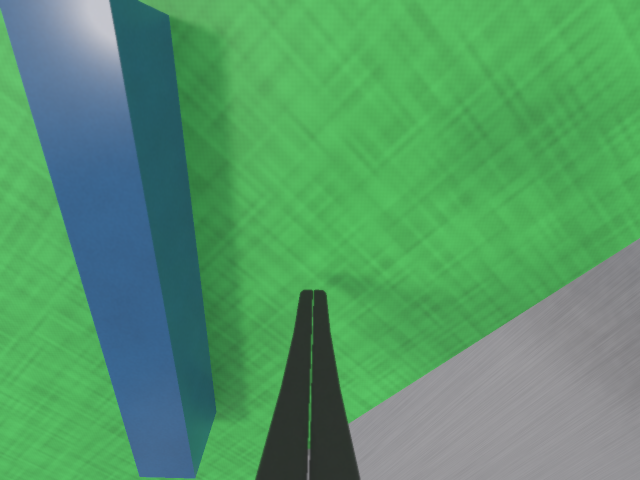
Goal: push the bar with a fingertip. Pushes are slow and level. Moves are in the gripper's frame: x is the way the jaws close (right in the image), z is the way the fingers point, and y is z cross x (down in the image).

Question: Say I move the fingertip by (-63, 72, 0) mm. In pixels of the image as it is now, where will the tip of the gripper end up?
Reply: (148, 446)

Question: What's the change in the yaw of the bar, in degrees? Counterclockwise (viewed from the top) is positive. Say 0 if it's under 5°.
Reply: -15
